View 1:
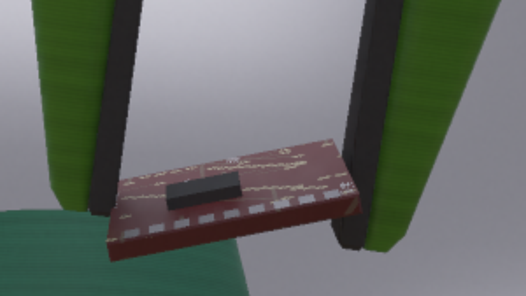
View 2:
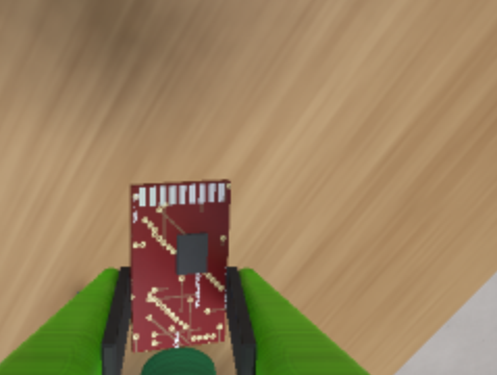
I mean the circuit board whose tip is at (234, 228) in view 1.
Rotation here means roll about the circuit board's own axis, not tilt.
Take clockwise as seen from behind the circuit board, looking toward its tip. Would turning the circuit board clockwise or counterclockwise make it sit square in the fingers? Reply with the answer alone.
Counterclockwise
